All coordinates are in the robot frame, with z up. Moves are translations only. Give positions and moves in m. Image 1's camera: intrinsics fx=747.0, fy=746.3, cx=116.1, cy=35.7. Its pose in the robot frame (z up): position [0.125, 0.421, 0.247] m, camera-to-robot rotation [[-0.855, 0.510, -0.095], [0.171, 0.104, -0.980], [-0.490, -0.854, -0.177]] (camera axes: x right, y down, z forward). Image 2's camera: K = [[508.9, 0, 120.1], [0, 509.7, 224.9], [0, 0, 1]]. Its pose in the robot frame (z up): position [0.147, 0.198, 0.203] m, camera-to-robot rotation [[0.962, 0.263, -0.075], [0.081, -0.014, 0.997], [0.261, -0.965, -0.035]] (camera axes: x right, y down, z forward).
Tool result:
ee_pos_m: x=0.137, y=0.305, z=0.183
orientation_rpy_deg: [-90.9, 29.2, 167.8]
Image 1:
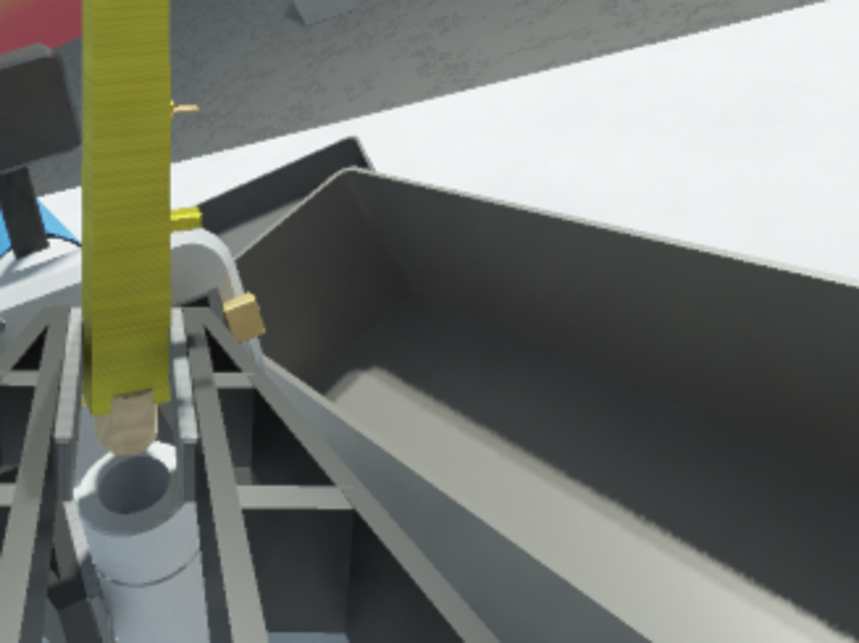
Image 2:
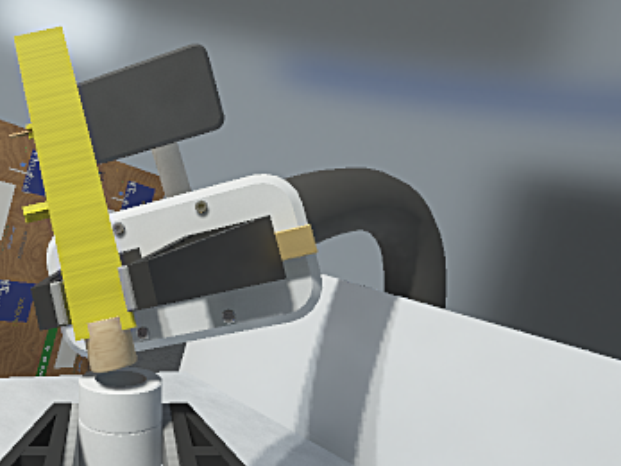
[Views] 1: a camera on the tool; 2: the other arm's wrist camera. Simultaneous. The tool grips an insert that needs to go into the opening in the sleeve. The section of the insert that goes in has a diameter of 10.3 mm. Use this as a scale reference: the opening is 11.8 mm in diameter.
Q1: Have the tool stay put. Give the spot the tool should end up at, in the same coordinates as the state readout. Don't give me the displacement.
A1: x=0.137, y=0.305, z=0.183
